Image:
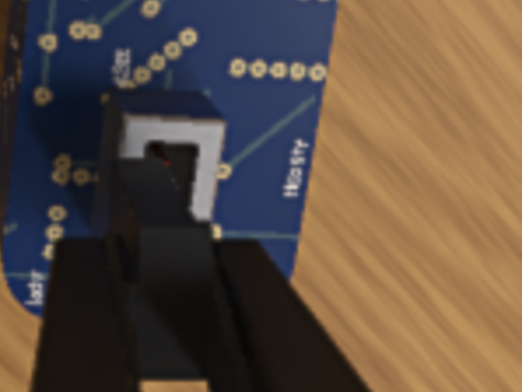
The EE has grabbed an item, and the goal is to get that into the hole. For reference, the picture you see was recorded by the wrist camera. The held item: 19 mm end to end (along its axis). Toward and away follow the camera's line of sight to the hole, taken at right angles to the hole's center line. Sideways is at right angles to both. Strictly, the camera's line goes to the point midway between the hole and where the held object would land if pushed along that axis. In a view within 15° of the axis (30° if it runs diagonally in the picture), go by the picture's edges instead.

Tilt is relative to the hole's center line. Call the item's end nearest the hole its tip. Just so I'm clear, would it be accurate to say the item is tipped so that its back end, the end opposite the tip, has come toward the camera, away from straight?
Yes
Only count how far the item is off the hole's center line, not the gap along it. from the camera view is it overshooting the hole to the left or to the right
to the left
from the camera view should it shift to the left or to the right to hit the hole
to the right
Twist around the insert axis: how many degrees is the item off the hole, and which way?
4°, counterclockwise
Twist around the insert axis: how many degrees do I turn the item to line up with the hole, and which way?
4°, clockwise
